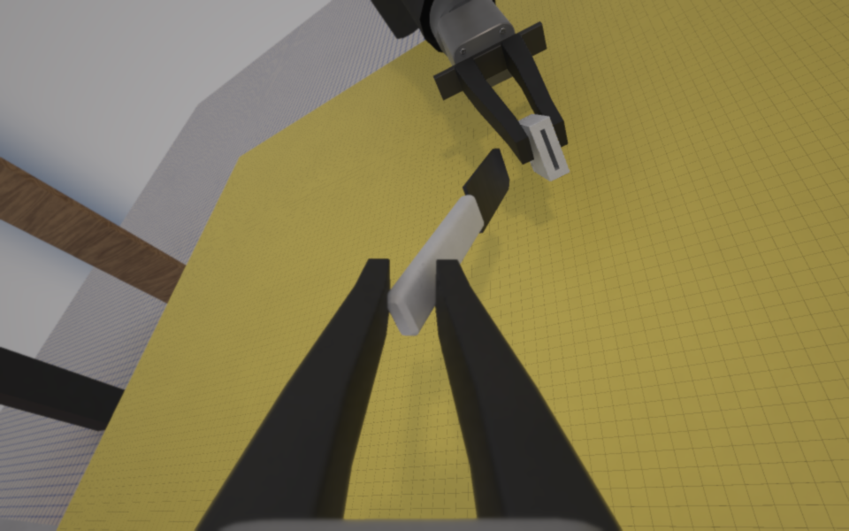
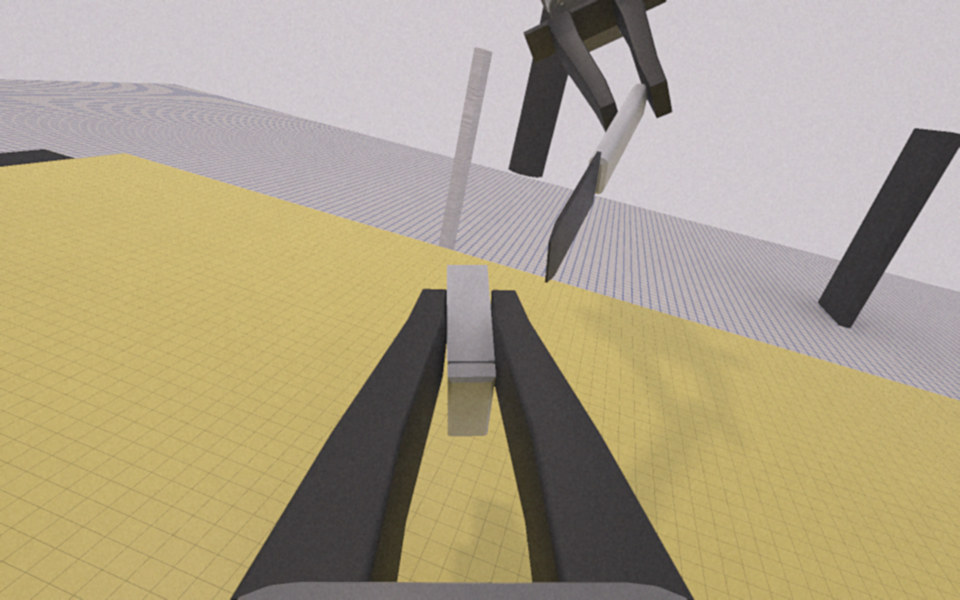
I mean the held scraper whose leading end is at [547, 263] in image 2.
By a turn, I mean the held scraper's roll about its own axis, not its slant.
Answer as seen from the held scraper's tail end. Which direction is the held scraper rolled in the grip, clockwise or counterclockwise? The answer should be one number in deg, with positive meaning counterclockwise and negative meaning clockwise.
26
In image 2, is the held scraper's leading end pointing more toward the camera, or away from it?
Toward
